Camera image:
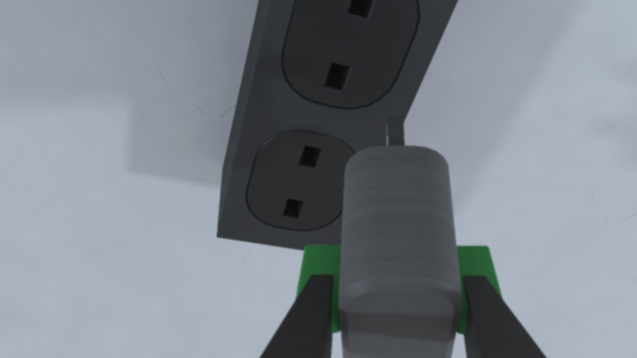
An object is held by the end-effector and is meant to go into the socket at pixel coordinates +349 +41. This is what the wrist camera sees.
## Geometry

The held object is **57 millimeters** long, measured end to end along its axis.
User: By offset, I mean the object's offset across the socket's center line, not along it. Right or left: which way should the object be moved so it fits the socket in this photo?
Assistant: left

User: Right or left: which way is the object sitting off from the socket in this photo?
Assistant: right

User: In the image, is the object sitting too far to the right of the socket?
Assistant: Yes

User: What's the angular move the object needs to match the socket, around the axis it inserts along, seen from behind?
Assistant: 20 degrees clockwise

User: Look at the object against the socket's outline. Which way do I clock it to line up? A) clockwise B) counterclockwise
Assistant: A

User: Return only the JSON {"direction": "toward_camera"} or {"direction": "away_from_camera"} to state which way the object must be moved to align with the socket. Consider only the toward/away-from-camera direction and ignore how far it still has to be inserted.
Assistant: {"direction": "toward_camera"}

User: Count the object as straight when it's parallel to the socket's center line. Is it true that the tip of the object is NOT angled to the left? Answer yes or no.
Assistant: yes

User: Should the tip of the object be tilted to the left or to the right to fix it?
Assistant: The tip should be tilted to the left.

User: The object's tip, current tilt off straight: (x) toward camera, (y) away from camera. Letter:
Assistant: x

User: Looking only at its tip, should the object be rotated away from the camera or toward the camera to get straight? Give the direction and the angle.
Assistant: Away from the camera, 4°

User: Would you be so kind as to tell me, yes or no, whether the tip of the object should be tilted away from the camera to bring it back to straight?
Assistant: Yes
